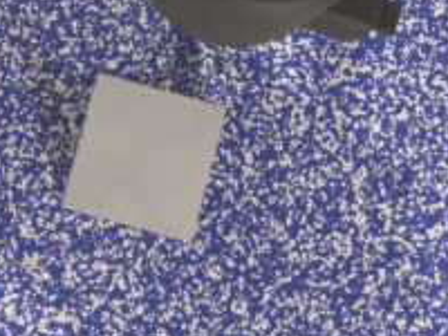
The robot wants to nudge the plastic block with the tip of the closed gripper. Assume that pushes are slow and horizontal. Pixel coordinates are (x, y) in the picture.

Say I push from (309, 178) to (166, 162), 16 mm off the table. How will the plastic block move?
It slides along with almost no turn.
